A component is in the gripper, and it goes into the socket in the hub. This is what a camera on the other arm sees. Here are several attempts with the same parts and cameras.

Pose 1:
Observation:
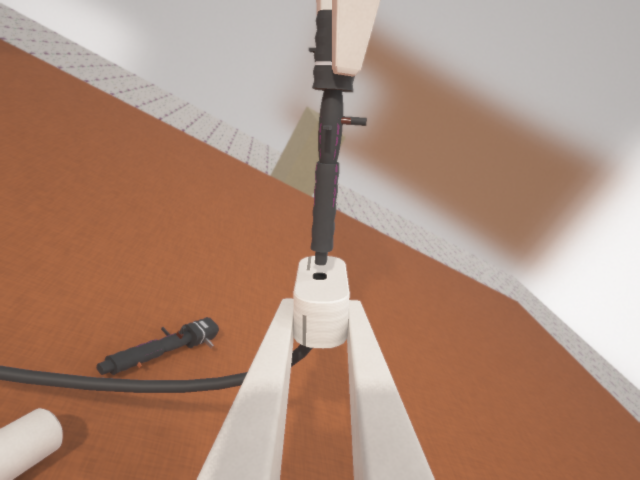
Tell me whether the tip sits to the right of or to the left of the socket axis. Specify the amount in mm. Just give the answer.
0.3 mm right
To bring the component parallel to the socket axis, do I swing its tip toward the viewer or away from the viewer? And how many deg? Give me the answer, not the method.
2 degrees toward
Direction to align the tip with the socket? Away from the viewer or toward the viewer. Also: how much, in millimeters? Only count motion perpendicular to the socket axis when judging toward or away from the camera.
1.4 mm away
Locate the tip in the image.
(320, 262)
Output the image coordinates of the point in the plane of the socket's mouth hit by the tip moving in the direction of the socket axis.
(320, 277)
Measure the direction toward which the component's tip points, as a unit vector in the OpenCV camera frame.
[-0.07, 0.95, 0.31]

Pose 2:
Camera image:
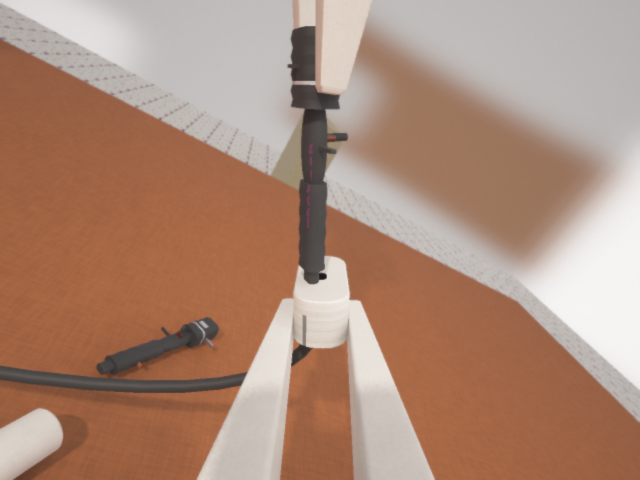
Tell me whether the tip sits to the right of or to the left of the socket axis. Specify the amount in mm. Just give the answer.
3.0 mm left
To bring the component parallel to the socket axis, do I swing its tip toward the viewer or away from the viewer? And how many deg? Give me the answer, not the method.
5 degrees toward
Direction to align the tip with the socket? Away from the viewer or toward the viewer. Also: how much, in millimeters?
5.0 mm away
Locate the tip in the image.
(311, 280)
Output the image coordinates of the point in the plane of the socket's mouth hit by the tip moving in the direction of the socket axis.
(311, 281)
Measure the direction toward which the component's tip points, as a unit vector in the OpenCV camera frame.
[-0.03, 0.93, 0.37]

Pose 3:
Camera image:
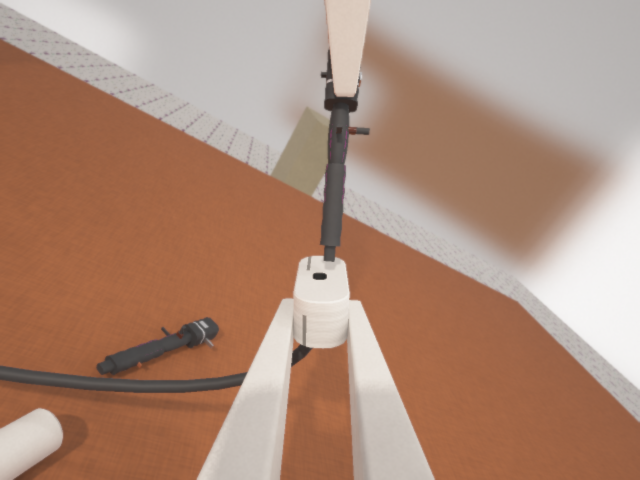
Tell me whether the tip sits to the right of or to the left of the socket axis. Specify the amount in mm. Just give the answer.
3.2 mm right
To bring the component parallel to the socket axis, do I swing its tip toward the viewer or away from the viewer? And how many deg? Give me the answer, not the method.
16 degrees away
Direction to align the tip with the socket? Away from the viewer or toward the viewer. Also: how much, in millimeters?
3.2 mm toward
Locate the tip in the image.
(328, 261)
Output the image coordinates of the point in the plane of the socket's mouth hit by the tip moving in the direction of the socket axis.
(328, 273)
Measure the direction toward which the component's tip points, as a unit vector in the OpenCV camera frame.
[-0.08, 1.00, 0.01]

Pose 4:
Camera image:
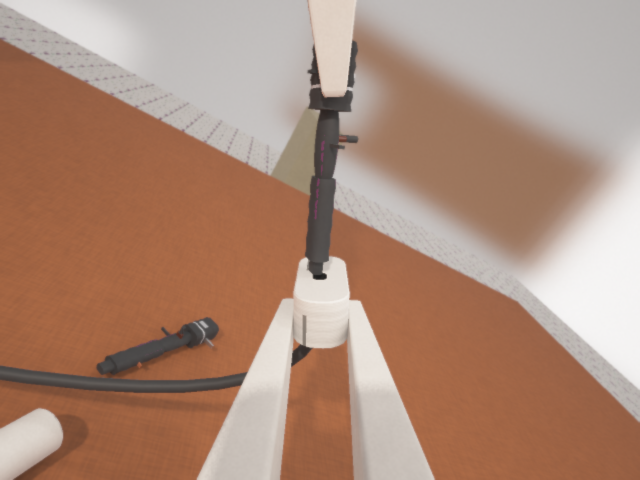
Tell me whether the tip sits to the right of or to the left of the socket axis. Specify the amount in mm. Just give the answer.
1.6 mm left
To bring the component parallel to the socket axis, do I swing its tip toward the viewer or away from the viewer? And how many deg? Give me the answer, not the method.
0 degrees
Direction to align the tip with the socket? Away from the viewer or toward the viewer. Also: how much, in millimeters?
3.3 mm toward
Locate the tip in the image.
(315, 271)
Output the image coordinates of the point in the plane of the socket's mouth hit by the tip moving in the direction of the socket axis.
(315, 272)
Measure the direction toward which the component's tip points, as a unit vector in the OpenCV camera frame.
[-0.08, 0.96, 0.28]
